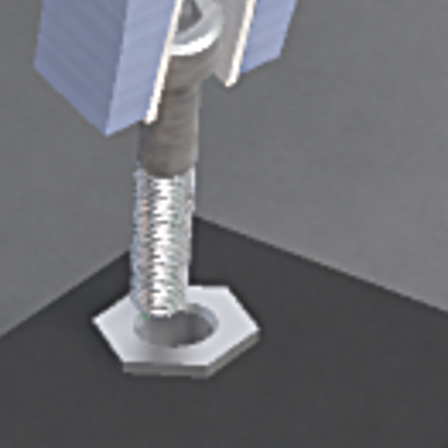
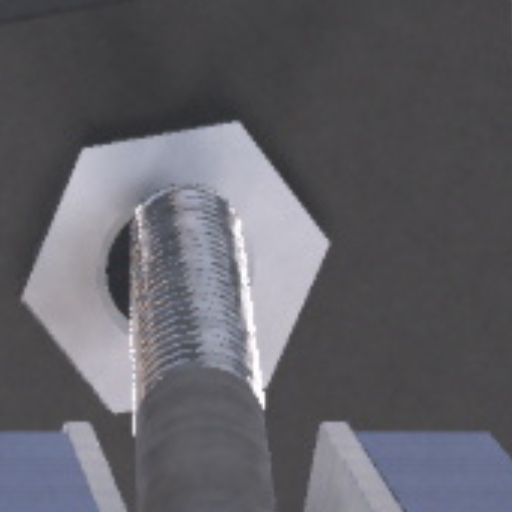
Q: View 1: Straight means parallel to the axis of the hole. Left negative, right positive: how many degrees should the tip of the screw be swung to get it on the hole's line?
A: 3°
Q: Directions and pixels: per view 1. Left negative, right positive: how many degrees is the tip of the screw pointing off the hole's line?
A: -3°
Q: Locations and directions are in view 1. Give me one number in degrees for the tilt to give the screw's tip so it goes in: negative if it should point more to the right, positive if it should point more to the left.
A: -3°
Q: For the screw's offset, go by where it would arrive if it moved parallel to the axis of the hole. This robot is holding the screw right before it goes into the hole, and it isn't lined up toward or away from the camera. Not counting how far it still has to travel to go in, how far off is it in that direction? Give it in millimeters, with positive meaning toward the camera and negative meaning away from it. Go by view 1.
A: -2 mm
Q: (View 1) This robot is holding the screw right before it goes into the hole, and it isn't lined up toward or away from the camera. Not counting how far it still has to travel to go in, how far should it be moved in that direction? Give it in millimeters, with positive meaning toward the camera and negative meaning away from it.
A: +2 mm
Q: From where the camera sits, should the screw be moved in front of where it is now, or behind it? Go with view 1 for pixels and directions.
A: in front
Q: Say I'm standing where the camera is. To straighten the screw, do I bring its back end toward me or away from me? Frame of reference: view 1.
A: Away
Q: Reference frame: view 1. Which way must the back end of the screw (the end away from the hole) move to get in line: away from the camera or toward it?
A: Away from the camera
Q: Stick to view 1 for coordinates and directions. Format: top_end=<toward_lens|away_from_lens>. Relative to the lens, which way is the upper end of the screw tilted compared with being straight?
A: top_end=toward_lens
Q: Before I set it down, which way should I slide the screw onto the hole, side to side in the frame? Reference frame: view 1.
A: Right
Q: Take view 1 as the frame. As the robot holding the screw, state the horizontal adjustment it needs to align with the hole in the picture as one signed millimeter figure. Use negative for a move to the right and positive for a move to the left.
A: -2 mm
